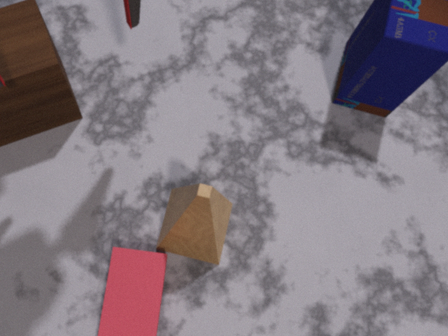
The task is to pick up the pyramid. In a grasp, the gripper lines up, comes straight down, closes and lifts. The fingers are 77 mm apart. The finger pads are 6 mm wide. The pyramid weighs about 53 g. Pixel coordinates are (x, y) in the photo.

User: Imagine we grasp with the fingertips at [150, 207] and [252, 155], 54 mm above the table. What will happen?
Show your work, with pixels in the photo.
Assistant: Way in: clear.
The fingers overlap it by 15 mm from their tips.
They only catch its edge, so the first finger pushes it aside.
Answer: A finger catches its edge, and pushes it aside.
